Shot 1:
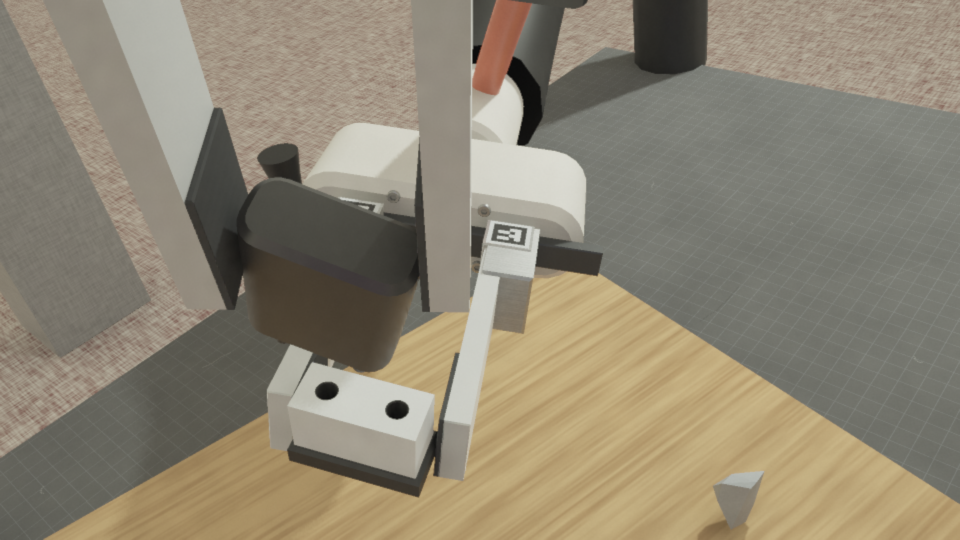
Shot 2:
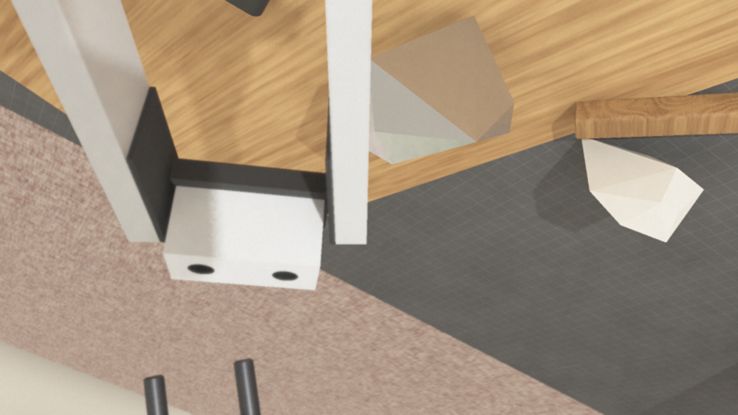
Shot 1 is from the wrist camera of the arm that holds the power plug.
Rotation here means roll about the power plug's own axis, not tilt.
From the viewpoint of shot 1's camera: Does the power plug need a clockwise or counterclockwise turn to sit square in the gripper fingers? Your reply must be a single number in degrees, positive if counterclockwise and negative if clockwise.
+17
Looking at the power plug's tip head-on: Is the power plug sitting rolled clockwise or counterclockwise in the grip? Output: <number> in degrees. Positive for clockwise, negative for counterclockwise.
-17
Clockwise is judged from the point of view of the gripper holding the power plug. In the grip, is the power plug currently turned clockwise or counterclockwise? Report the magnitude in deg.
17° clockwise
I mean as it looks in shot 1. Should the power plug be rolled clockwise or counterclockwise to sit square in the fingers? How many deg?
17° counterclockwise
